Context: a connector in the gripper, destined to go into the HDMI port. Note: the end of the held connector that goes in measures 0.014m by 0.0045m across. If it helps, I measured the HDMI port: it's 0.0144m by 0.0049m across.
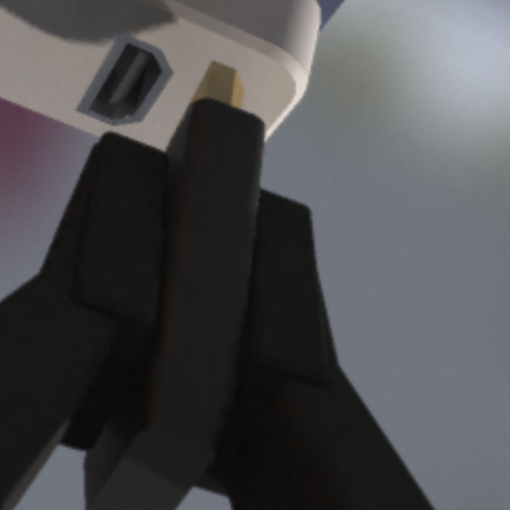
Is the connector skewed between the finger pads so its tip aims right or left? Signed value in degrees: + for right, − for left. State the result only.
-1.1
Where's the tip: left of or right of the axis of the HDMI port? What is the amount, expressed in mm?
Right, 9 mm
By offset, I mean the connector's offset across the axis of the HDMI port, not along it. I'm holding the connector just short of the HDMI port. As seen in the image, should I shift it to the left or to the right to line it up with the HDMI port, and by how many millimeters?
To the left, 9 mm
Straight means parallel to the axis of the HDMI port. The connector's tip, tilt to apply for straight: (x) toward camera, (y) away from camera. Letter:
x
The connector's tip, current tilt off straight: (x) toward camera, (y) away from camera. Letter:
y
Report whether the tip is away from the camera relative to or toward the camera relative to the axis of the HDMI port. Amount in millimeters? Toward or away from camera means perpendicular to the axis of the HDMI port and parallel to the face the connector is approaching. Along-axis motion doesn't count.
Toward, 6 mm
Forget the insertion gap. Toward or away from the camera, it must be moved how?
Away from the camera
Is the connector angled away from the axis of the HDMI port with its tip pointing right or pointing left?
Left
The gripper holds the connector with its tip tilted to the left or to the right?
The tip is tilted to the left.
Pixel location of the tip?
(207,111)
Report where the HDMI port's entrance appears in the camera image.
(127,85)
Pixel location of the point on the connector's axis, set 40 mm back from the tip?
(159,414)
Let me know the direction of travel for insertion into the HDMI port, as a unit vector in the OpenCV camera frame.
[0.16, -0.82, 0.55]
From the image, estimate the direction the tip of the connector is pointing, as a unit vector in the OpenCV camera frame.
[0.05, -0.70, 0.71]
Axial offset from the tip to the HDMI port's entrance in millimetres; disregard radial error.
4 mm
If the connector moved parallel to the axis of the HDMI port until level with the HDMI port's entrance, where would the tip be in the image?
(215,80)
